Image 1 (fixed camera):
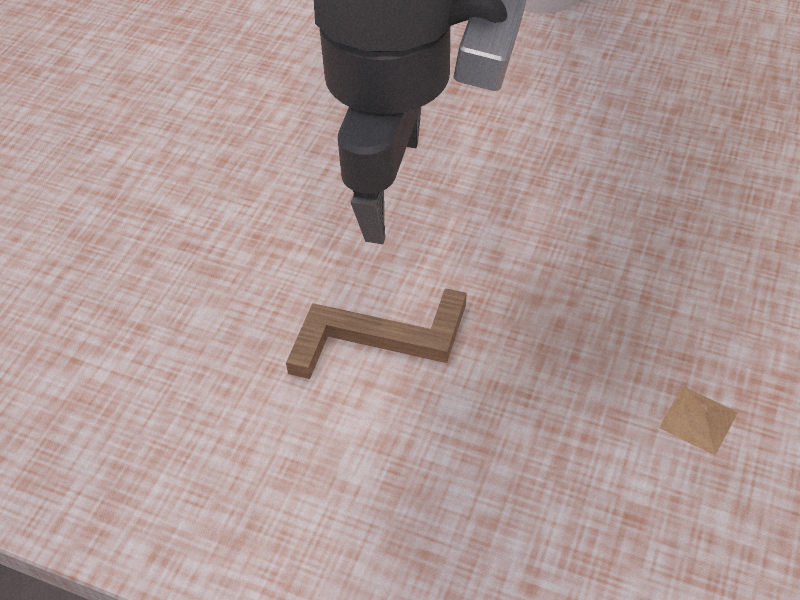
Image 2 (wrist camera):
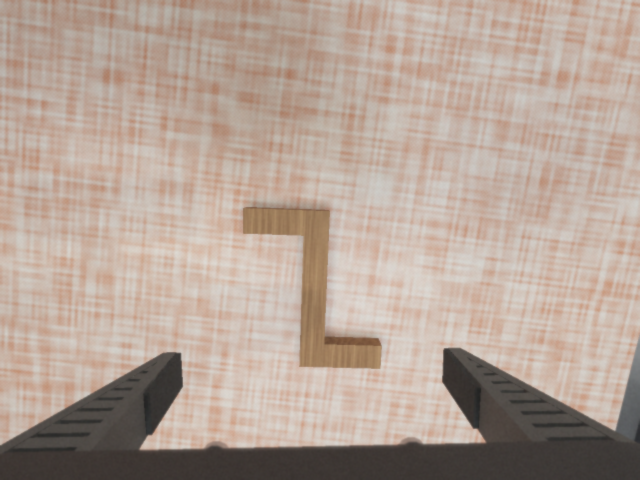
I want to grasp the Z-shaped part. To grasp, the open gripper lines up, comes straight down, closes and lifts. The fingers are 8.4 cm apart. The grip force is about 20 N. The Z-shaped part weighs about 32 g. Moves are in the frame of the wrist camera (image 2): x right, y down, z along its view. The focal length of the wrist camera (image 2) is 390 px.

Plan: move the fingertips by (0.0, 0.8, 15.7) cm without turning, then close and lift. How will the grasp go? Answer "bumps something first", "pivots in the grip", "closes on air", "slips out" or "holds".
holds

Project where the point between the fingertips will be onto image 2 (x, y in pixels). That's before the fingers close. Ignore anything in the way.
(317, 307)

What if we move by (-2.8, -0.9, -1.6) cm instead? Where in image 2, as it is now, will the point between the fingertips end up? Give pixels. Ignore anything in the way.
(213, 355)
